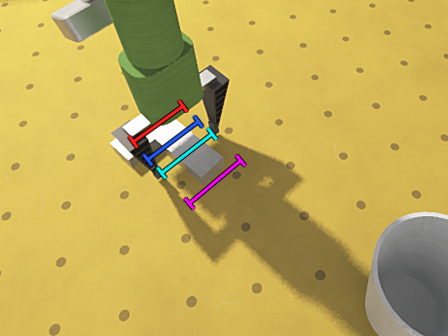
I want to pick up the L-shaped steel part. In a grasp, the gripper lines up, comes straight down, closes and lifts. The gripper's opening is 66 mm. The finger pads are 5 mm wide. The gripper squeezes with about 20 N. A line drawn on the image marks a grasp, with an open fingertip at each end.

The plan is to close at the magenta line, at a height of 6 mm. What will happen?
The fingers miss it, and close on air.
